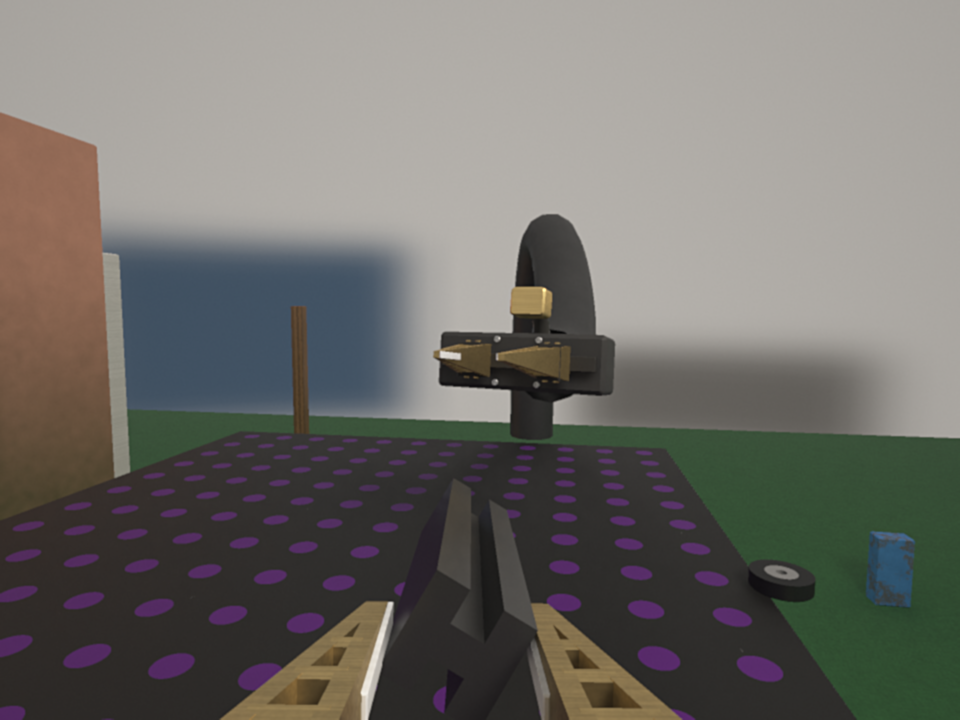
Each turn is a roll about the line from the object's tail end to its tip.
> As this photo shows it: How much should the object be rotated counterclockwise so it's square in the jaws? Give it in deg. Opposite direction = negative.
29.8
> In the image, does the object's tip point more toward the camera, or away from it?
Away
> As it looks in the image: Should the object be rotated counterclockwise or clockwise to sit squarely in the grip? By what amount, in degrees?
29.8° counterclockwise
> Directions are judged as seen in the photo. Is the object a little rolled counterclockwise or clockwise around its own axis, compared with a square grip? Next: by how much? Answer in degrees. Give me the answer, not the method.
29.8° clockwise
